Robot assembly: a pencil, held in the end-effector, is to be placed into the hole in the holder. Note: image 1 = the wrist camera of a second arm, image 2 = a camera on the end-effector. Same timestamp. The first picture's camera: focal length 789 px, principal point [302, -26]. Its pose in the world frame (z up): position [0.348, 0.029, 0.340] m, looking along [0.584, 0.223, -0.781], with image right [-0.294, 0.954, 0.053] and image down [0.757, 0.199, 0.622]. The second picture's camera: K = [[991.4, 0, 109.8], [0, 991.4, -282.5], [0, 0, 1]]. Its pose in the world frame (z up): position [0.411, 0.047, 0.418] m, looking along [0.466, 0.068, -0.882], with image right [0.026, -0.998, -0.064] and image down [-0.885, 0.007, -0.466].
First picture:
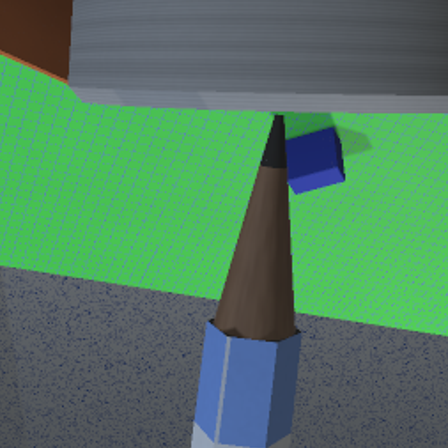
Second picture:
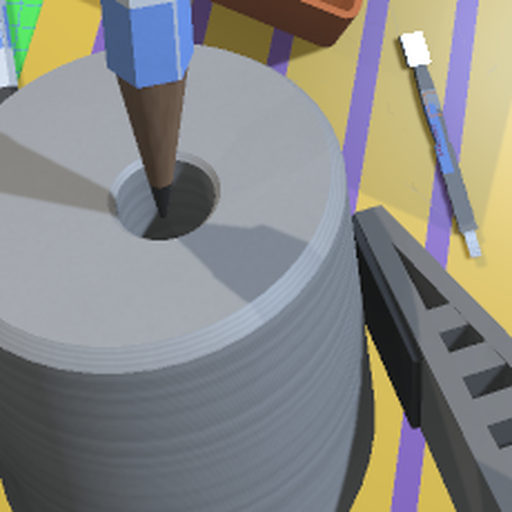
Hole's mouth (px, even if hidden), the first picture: [272, 105]
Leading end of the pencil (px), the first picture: [279, 115]
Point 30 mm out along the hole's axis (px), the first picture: [265, 372]
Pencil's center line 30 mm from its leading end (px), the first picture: [246, 395]
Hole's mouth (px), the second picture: [164, 193]
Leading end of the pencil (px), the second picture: [163, 215]
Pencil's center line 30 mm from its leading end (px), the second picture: [146, 7]
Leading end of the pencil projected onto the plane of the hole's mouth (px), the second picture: [164, 221]
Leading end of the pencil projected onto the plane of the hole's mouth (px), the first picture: [279, 106]
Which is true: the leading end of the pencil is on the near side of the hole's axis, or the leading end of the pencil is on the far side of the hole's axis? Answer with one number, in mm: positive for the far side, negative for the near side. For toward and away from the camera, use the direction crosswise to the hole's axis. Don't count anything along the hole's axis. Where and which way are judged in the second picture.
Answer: -4.4
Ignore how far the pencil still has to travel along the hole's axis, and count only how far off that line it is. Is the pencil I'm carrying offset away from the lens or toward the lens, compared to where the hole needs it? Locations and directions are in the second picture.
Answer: It's offset toward the lens.
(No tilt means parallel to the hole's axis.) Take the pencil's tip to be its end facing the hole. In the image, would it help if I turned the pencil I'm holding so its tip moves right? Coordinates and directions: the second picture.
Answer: Yes
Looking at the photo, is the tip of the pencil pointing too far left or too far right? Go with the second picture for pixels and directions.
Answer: It's pointing too far left.
